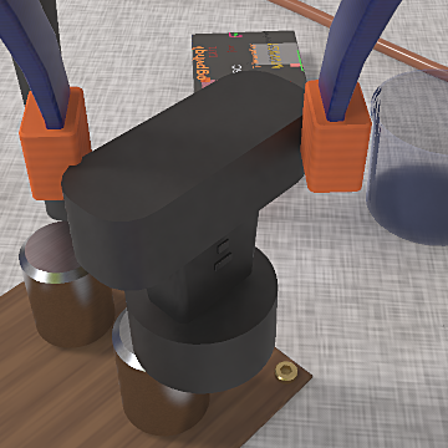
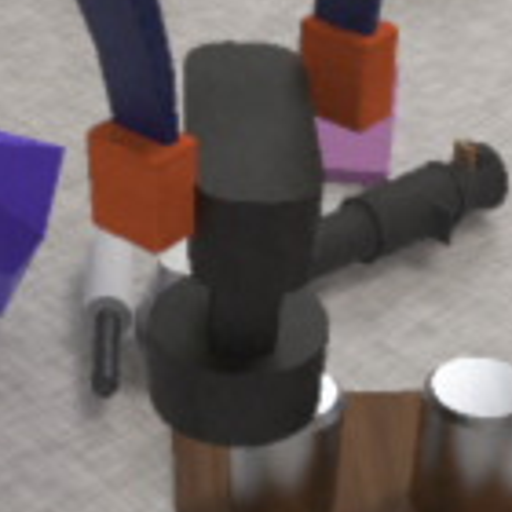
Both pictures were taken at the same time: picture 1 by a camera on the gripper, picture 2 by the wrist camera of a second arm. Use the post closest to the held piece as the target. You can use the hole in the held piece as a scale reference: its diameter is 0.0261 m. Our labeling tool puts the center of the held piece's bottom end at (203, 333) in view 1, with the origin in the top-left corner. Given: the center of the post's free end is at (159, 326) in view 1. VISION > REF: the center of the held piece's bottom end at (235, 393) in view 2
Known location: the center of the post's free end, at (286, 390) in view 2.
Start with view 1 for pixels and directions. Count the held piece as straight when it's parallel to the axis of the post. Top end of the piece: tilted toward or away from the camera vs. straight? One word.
away
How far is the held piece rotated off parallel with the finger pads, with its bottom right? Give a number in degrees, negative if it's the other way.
1
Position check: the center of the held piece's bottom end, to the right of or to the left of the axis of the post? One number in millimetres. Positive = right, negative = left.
10.7
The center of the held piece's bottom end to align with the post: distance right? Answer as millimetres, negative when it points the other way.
-10.7
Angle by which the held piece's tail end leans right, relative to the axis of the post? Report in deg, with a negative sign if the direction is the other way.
-1
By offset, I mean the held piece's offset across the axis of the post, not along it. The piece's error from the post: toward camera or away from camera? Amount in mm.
Toward camera, 5.2 mm.
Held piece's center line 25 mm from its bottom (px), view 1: (199, 260)
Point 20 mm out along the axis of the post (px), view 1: (154, 272)
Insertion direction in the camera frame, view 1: [0.02, 0.76, 0.65]
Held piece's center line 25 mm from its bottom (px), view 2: (241, 286)
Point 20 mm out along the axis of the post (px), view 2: (291, 306)
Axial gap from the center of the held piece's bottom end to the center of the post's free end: 2.9 mm
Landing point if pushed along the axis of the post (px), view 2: (235, 405)
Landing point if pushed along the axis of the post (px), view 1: (203, 340)
